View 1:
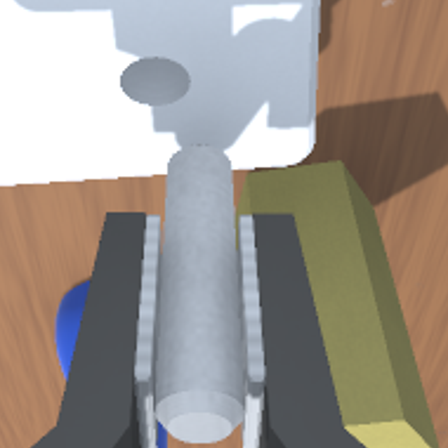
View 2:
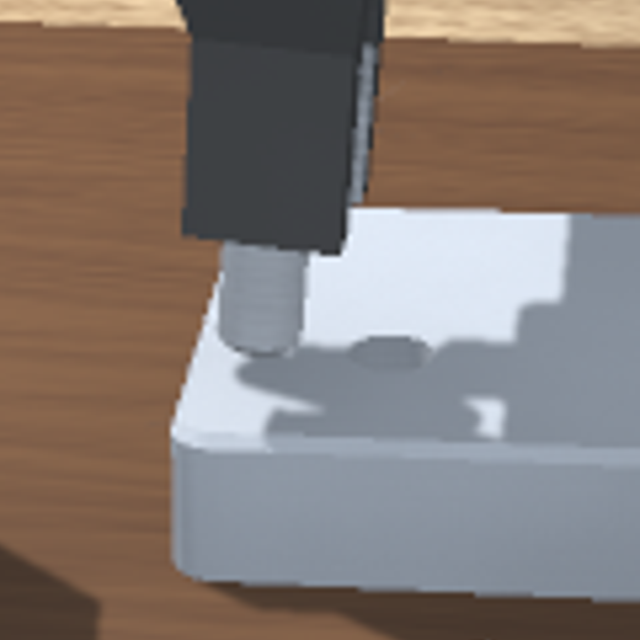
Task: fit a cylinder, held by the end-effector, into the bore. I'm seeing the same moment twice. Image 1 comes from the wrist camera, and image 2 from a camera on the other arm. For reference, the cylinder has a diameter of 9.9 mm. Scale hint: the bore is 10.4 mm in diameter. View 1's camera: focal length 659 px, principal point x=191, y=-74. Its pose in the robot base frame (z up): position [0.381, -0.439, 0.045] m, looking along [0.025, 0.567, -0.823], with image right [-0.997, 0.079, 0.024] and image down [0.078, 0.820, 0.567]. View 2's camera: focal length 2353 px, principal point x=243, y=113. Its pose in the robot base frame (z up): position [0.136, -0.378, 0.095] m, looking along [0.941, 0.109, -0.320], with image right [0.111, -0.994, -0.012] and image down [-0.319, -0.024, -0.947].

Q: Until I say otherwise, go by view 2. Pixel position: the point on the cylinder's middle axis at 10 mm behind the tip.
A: x=264, y=264

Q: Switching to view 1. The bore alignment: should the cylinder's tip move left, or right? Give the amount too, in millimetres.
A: left, 6.6 mm

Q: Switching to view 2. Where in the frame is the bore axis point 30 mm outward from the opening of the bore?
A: x=392, y=111

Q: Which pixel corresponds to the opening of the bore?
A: x=390, y=352

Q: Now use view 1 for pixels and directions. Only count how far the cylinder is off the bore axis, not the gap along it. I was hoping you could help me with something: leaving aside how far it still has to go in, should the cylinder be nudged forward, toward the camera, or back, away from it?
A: forward

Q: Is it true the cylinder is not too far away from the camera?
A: No

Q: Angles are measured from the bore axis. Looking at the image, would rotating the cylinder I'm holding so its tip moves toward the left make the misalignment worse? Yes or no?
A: No

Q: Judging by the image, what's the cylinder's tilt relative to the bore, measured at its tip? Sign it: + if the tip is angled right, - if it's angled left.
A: 2°

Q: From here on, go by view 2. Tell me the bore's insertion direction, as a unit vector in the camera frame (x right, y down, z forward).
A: [0.01, 0.95, 0.32]

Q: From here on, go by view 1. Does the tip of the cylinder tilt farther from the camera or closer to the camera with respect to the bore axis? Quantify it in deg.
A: farther, 4°

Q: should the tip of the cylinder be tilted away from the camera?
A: no

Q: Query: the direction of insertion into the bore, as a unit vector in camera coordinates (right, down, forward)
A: [-0.02, -0.57, 0.82]

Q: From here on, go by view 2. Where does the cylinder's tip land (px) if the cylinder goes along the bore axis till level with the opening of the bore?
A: x=258, y=367

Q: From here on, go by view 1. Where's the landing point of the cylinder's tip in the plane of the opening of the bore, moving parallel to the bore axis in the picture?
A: x=198, y=144

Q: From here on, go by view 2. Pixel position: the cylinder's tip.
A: x=258, y=345

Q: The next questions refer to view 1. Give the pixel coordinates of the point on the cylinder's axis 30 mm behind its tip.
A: x=199, y=368

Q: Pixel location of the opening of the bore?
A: x=155, y=82

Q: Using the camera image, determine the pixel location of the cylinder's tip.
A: x=199, y=160

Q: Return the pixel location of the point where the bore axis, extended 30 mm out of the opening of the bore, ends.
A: x=149, y=291

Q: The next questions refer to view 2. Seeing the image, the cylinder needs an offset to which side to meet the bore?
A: The right

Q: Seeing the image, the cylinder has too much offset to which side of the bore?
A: The left
